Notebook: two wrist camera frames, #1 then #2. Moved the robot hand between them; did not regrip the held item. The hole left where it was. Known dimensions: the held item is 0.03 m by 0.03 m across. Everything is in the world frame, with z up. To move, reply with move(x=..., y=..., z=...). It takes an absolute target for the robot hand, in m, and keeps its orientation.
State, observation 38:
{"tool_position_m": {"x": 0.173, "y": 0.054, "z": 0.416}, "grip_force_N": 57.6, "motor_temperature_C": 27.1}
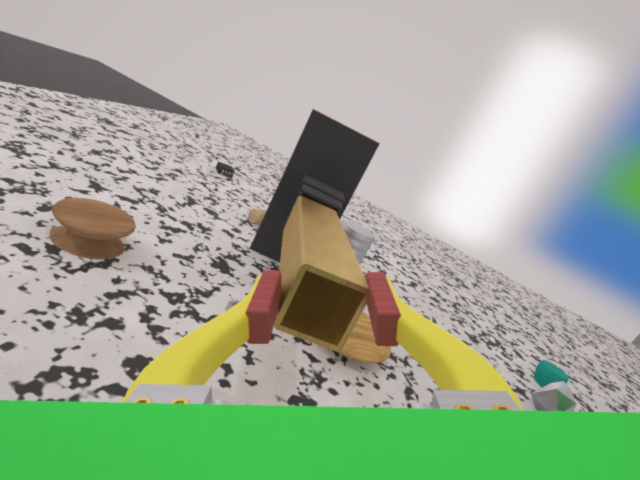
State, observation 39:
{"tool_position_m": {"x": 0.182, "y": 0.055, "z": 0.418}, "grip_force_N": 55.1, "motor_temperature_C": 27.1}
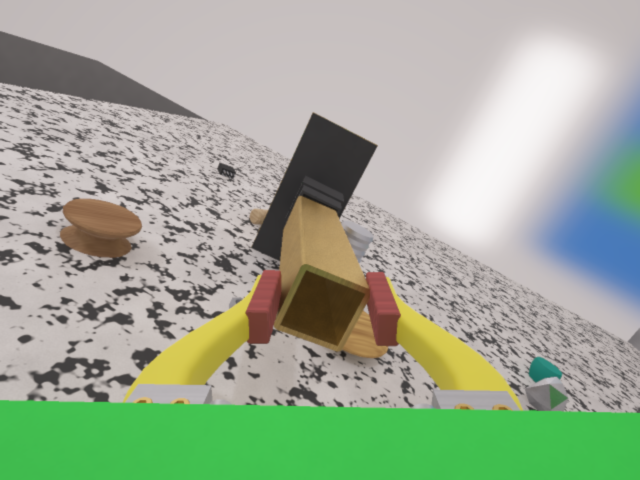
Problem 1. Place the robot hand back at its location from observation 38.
move(x=0.173, y=0.054, z=0.416)
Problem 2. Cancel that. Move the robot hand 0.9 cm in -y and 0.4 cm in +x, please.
move(x=0.186, y=0.046, z=0.418)
